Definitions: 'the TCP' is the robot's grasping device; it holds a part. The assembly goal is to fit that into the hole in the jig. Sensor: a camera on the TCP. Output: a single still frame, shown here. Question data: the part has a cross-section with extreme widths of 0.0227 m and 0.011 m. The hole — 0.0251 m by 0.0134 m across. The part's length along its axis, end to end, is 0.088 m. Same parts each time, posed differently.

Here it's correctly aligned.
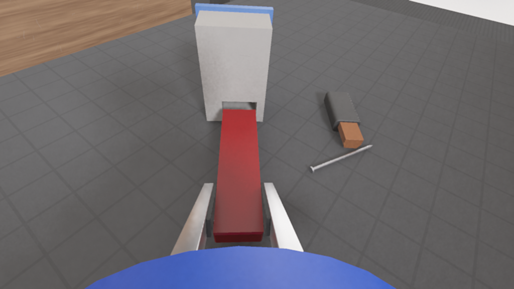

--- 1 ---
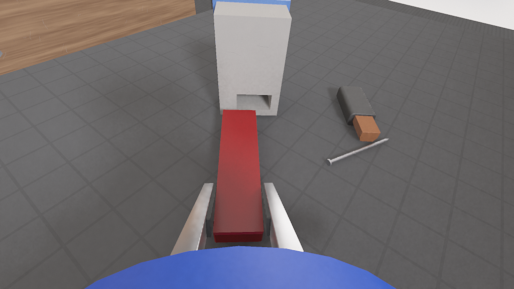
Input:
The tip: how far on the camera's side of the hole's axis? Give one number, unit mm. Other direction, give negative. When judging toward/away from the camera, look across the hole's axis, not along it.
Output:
-4.9
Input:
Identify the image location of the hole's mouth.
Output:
(253, 102)

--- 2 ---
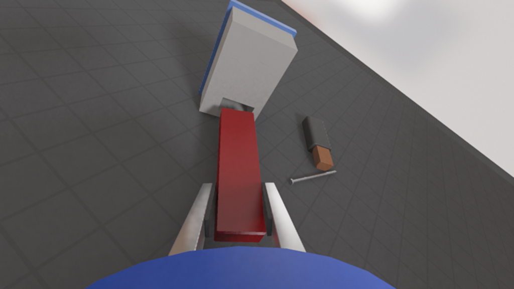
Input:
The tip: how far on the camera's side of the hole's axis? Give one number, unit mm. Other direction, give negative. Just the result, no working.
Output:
+1.9
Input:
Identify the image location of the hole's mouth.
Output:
(235, 109)

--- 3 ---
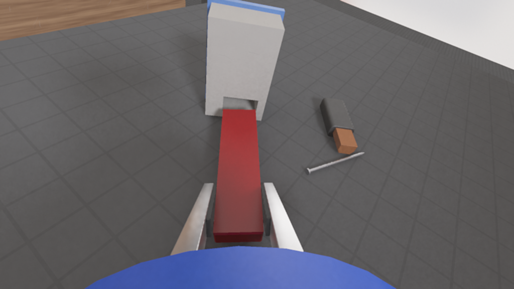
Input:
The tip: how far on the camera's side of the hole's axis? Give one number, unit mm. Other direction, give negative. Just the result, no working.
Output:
-1.9
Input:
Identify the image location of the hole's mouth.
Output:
(240, 105)

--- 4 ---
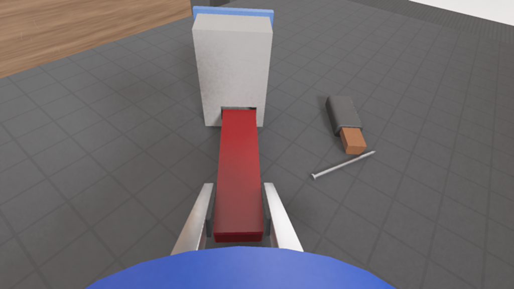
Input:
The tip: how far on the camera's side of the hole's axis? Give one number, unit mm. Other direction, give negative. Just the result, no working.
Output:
-0.6
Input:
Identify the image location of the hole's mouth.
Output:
(238, 114)

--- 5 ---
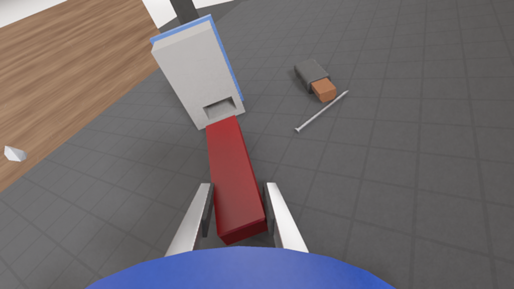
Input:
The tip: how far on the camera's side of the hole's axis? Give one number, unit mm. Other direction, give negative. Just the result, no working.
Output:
-0.1
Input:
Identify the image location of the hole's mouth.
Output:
(220, 108)

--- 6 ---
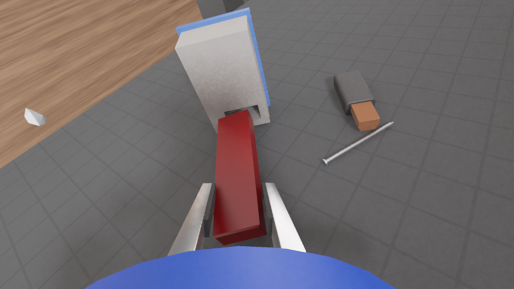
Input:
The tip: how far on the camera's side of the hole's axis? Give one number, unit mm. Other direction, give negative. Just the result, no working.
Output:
-1.2
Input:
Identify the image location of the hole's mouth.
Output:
(243, 115)
